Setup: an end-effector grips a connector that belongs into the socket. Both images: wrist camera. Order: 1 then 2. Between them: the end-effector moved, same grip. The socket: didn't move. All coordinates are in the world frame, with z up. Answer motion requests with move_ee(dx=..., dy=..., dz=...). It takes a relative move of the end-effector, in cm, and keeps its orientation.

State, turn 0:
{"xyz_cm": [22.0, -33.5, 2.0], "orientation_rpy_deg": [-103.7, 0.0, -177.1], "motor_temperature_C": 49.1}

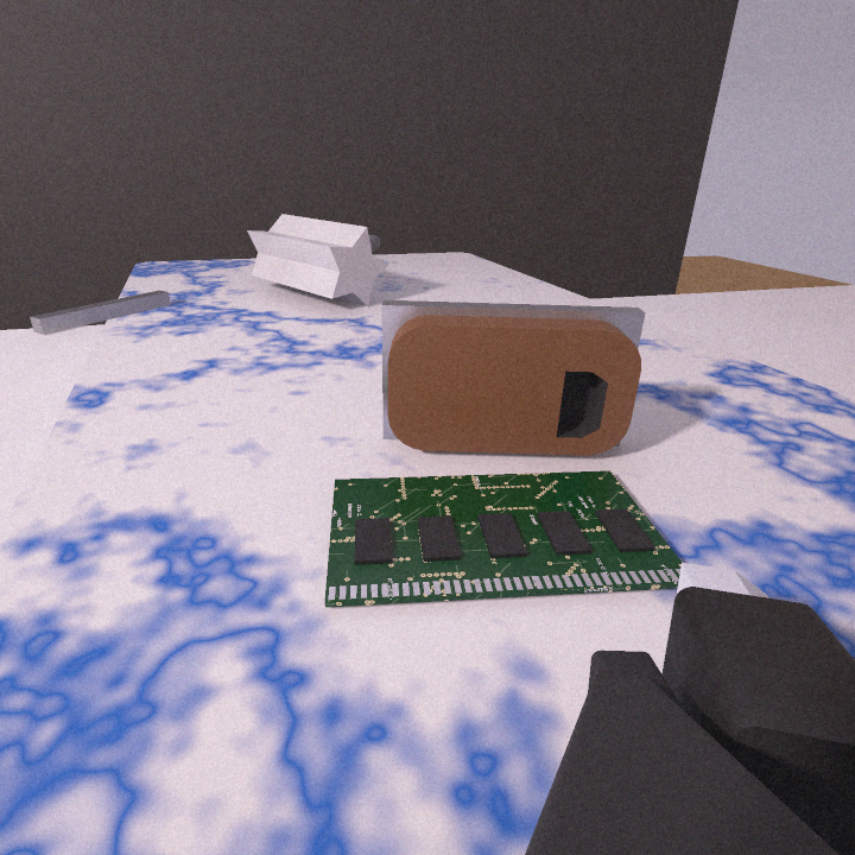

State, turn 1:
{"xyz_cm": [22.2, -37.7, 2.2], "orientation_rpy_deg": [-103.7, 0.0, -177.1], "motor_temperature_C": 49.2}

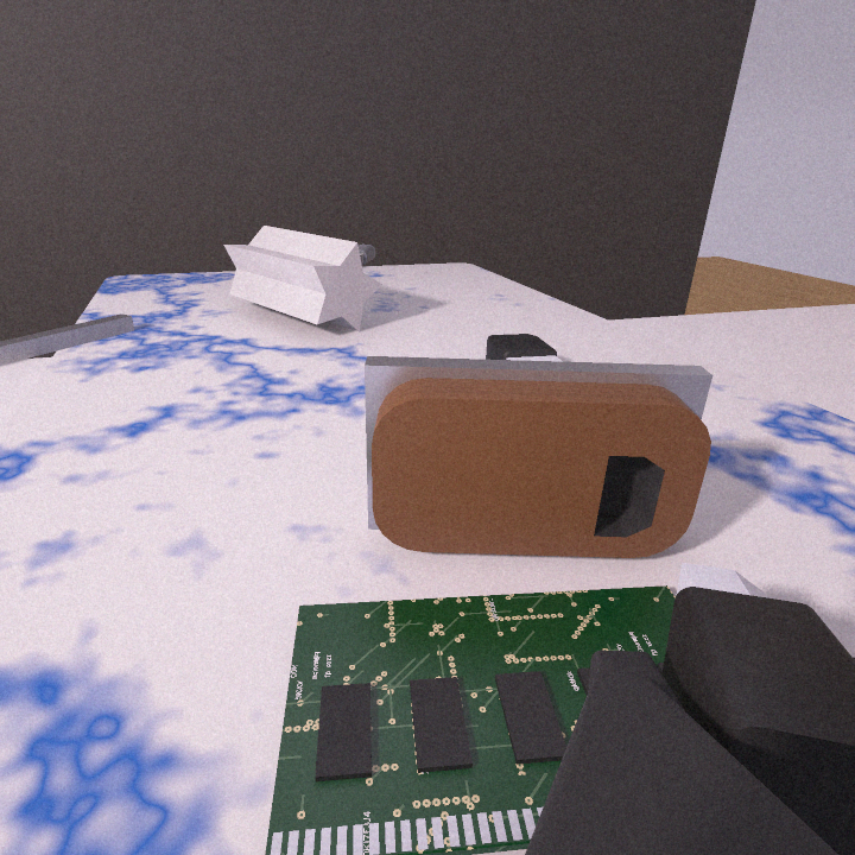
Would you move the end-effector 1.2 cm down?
move_ee(dx=0.0, dy=0.0, dz=-1.2)
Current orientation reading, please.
[-103.7, 0.0, -177.1]
